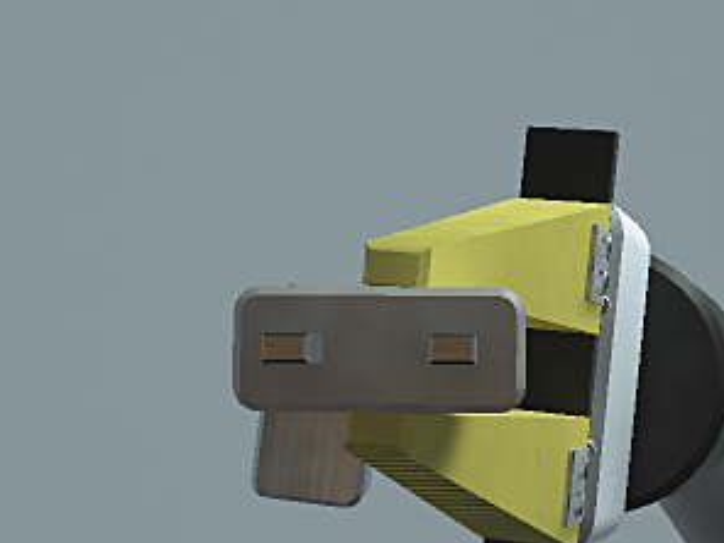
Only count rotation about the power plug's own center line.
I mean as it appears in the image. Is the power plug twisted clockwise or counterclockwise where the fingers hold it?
counterclockwise
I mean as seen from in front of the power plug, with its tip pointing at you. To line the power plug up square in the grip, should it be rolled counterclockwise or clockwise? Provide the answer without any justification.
clockwise
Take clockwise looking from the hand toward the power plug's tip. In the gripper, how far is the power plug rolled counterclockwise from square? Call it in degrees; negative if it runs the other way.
-6
